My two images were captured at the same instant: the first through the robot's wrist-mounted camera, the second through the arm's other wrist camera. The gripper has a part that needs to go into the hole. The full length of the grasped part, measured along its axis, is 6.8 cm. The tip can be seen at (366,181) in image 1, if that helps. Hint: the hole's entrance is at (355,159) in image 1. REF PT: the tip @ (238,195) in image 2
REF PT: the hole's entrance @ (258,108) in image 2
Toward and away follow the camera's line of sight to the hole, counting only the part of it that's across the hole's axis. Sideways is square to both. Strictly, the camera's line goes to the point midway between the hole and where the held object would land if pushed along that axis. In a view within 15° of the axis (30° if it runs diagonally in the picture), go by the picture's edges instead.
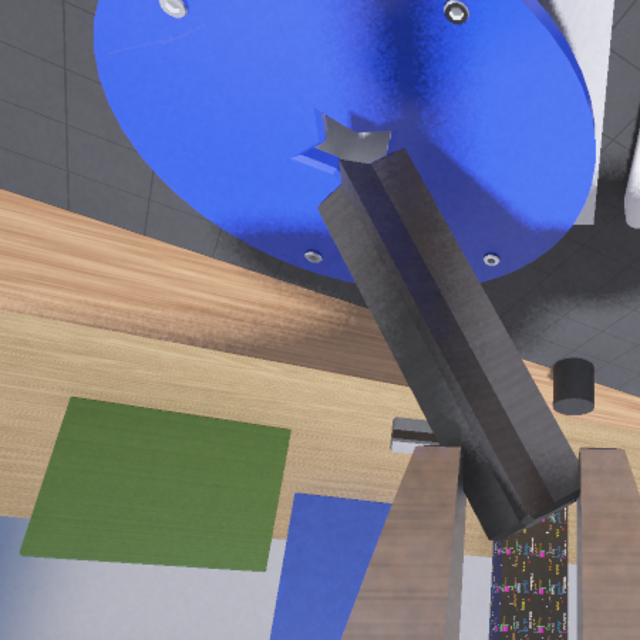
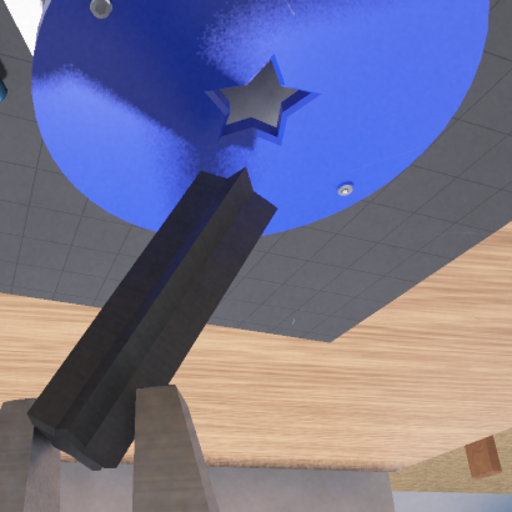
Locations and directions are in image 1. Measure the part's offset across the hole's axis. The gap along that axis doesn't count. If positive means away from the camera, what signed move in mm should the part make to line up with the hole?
+11.1 mm
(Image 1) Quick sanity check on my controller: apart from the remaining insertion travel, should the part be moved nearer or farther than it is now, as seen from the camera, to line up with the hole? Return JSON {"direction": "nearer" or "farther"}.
{"direction": "farther"}
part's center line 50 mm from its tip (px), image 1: (494,420)
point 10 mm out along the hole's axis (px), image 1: (348,198)
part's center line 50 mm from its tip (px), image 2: (121,370)
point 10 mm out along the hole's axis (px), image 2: (262,144)
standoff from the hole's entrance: 14.3 mm
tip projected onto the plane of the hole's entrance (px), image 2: (234,146)
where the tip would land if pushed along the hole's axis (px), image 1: (375,122)
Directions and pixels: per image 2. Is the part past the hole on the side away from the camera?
Yes
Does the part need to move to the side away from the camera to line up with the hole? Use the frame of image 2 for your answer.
No
